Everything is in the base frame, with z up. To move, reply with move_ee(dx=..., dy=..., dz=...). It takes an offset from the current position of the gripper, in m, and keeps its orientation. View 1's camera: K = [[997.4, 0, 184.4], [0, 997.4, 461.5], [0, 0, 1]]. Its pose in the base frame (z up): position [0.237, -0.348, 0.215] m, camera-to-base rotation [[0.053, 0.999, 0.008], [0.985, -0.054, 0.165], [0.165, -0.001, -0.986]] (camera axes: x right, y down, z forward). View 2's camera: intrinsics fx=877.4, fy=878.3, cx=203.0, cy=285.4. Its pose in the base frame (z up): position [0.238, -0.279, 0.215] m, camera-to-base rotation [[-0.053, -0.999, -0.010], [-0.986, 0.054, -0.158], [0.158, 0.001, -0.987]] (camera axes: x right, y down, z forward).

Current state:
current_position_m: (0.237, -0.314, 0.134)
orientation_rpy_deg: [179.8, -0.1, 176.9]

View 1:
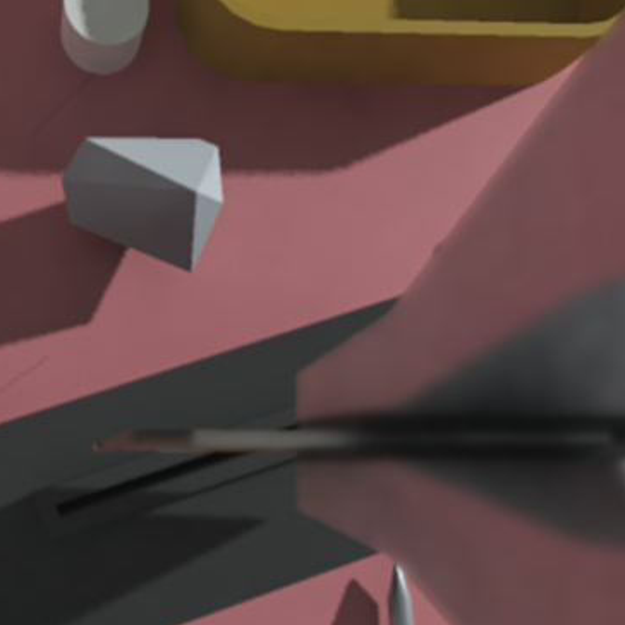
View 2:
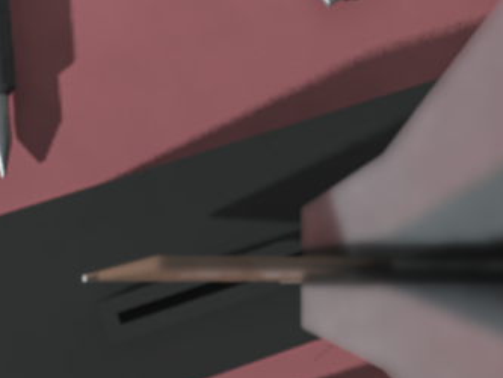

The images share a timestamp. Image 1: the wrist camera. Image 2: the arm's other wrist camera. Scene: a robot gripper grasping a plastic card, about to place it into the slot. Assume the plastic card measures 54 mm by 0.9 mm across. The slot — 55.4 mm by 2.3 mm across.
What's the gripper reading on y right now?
-0.314 m
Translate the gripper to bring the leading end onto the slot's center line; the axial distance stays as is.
move_ee(dx=0.001, dy=-0.006, dz=0.000)
